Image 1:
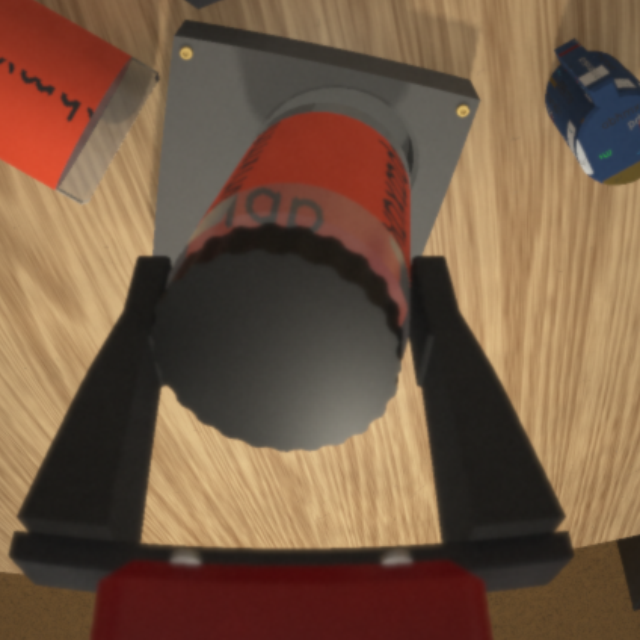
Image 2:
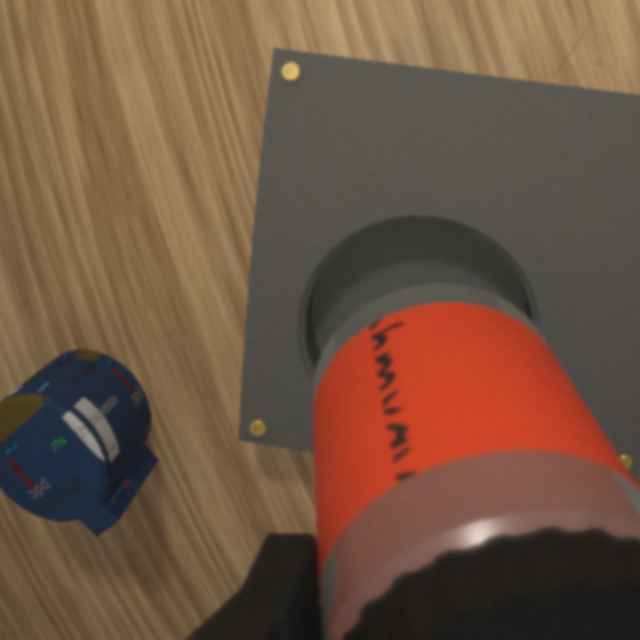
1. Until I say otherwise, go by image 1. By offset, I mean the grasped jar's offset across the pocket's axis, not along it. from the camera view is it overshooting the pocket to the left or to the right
to the left
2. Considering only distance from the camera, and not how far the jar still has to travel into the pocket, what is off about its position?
It is too close to the camera
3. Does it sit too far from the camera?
No.
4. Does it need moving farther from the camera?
Yes.
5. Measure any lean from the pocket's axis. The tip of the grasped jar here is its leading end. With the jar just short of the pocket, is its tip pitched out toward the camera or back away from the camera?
Back away from the camera
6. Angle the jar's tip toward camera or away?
toward
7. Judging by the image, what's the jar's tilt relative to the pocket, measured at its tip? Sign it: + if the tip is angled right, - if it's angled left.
6°
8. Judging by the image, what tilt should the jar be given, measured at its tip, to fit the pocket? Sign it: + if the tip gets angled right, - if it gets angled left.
-6°
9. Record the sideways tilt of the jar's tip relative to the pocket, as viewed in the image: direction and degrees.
Right, 6°
